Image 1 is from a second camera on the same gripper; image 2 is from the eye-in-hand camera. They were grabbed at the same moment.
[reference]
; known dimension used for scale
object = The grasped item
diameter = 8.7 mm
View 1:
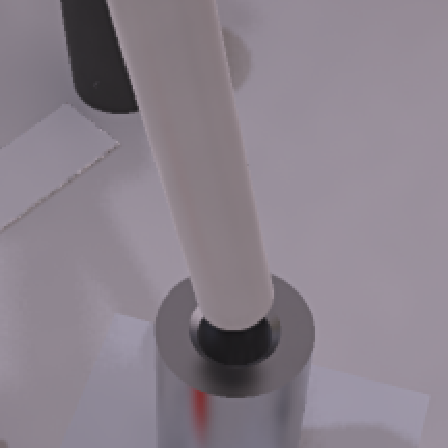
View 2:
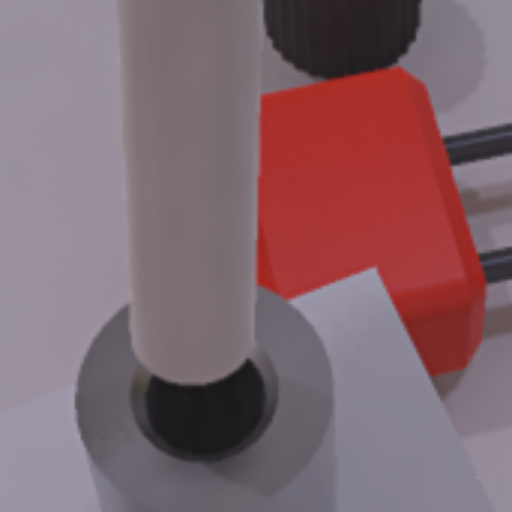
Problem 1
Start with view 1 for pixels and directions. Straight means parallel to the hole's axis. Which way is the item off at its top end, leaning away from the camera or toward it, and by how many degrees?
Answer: Toward the camera, 7°

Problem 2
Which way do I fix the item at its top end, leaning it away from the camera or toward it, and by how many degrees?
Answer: Away from the camera, 7°

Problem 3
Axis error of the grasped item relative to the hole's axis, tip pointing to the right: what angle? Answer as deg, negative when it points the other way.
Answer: +9

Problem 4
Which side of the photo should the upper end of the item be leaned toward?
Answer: The right.

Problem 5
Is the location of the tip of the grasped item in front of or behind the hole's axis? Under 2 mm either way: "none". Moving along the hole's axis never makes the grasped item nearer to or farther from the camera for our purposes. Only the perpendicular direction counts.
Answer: none

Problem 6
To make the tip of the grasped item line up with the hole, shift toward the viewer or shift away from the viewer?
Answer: Away

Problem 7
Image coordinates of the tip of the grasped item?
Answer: (235, 296)

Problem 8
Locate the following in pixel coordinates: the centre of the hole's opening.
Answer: (234, 329)

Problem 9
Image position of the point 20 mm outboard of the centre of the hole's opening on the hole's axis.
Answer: (241, 223)

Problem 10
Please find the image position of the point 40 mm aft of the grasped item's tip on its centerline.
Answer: (180, 76)

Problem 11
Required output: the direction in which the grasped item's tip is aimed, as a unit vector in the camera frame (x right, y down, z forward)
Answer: [0.16, 0.48, 0.86]

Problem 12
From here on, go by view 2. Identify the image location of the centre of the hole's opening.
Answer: (204, 392)

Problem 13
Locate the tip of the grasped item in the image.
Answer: (193, 333)

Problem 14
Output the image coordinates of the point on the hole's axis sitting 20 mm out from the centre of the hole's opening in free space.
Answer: (185, 259)

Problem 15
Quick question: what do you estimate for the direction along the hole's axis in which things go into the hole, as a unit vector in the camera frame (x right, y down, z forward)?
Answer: [0.00, 0.57, 0.82]

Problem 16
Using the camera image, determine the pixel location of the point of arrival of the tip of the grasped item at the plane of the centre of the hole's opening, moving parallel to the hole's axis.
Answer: (200, 382)

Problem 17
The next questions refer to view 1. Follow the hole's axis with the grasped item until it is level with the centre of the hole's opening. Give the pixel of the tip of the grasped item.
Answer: (233, 335)

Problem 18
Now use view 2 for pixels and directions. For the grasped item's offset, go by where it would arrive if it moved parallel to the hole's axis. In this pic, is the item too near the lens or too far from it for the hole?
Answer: Too far

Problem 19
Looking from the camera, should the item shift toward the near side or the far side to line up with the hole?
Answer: Near side
